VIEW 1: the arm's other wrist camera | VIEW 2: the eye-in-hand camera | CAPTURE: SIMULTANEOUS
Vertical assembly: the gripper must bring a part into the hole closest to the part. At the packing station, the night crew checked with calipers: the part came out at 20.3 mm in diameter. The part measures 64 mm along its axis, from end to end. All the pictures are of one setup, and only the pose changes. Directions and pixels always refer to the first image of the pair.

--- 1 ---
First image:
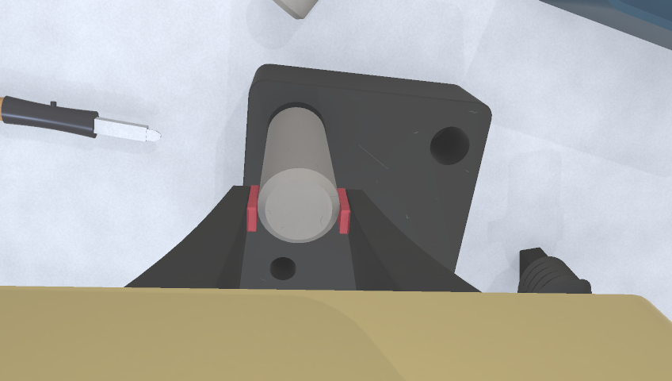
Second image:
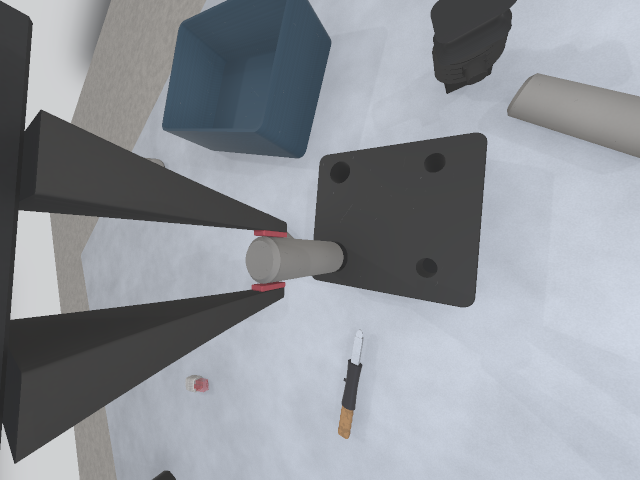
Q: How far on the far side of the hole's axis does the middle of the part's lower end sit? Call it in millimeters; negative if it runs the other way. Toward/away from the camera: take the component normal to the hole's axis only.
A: 0
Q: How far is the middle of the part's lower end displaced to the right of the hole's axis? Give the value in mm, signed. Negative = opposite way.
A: 0
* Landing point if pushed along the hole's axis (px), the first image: (296, 131)

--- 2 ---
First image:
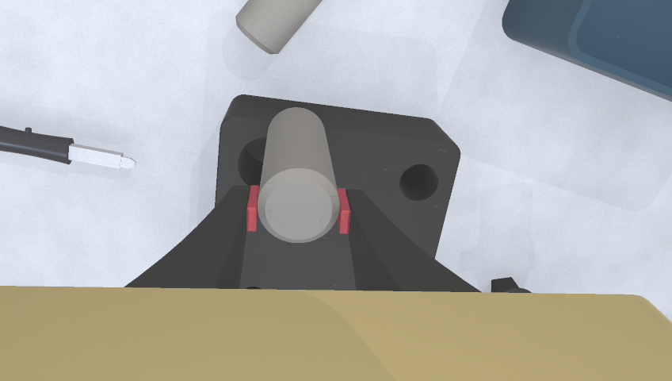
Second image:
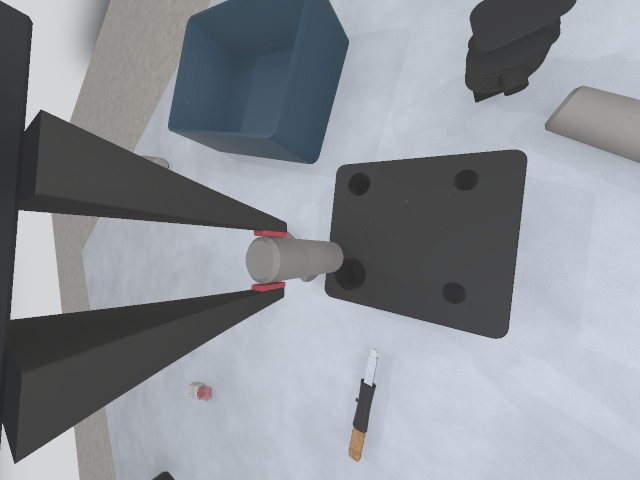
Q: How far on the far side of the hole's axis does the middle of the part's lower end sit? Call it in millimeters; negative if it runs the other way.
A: -13
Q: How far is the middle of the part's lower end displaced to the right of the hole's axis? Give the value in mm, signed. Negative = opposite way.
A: 10
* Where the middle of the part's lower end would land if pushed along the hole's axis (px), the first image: (296, 132)

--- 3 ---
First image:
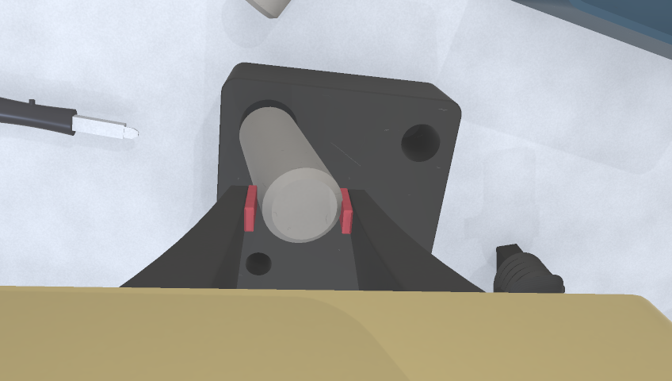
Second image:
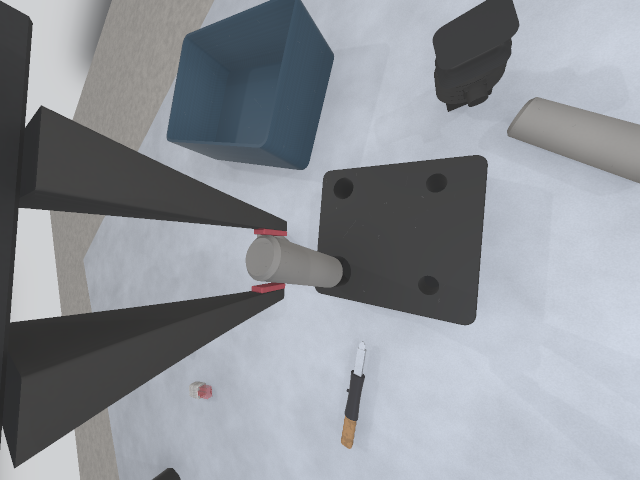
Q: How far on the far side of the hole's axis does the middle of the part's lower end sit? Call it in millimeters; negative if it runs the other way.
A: -1
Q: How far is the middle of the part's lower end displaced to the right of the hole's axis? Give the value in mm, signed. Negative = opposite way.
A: 0
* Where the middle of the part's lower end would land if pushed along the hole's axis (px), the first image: (268, 127)

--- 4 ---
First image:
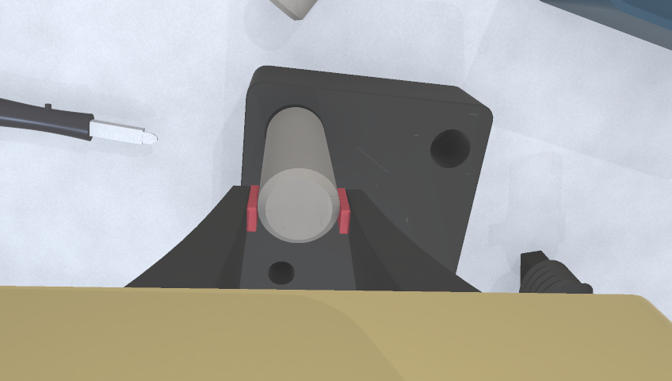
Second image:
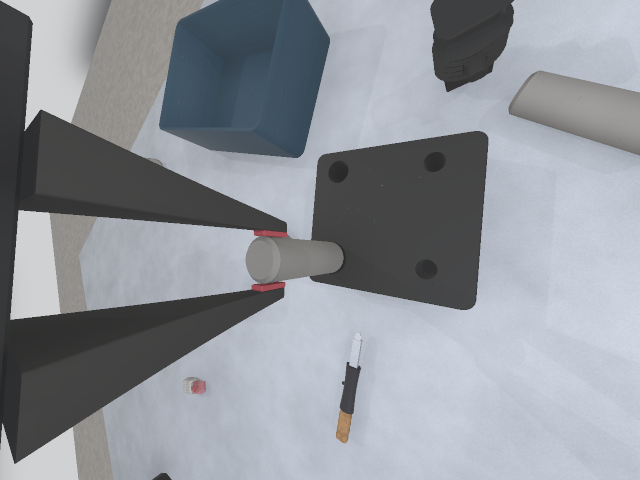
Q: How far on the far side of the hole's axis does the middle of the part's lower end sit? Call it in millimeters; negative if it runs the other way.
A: 0
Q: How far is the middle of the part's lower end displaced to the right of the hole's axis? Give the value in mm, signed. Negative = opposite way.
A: 0
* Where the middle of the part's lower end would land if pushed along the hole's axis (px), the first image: (295, 133)
